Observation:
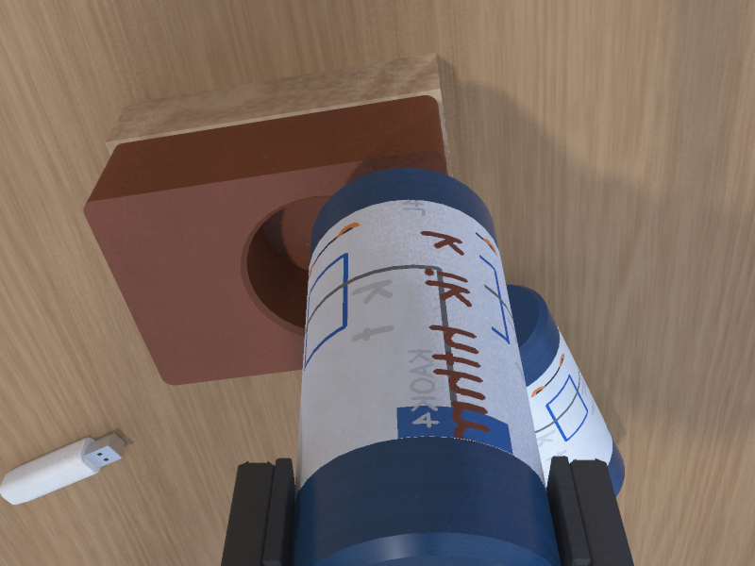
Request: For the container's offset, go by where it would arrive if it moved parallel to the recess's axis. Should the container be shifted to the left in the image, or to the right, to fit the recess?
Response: It should be shifted to the left.
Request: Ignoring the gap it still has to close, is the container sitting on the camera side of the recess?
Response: Yes
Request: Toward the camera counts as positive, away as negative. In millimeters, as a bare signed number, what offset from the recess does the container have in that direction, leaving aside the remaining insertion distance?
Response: 23.2
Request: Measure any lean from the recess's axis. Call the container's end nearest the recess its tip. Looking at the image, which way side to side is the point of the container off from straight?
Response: Left
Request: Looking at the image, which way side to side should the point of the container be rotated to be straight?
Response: Right
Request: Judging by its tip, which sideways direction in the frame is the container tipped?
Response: Left
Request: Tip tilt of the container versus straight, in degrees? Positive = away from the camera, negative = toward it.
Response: -4°
